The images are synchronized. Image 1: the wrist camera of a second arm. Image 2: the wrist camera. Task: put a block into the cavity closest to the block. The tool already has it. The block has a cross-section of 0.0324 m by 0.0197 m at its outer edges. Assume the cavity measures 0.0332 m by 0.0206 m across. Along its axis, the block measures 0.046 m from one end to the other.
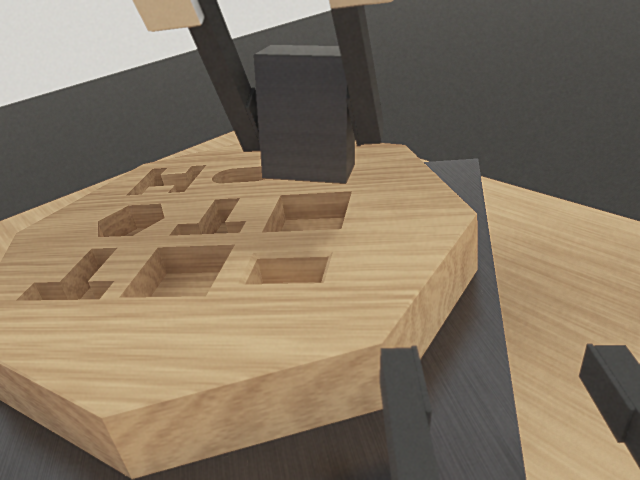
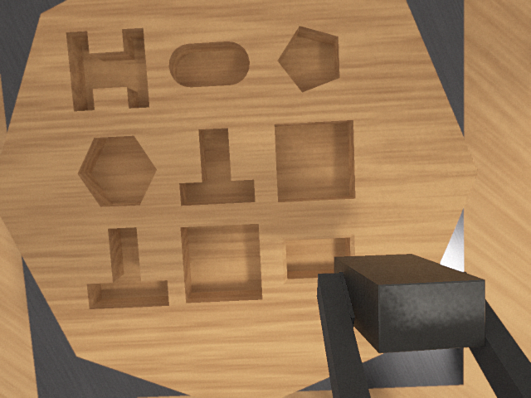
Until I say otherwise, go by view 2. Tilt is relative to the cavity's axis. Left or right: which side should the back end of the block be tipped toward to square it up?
Left
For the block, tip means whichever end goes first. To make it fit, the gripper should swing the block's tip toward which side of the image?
Right
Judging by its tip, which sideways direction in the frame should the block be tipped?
Right
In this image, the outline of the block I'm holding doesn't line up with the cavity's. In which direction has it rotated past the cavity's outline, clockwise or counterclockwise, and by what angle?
Clockwise, 2°.
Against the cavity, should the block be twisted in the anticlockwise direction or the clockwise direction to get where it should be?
anticlockwise
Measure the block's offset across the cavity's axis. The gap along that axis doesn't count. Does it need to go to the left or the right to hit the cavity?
left
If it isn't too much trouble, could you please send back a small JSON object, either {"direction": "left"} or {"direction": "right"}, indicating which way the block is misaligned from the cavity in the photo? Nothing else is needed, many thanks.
{"direction": "right"}
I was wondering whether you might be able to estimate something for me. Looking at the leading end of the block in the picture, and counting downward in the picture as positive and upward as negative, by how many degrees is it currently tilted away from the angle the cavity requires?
+4°
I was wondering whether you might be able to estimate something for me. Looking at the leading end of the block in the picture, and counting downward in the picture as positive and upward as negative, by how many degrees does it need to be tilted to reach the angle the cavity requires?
-4°
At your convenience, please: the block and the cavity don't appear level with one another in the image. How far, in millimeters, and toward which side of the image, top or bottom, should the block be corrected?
Toward the bottom, 3.0 mm
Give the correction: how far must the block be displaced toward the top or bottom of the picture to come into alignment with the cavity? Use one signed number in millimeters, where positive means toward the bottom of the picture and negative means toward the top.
+3.0 mm
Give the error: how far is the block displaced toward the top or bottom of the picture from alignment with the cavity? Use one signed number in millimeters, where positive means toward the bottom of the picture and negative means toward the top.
-3.0 mm
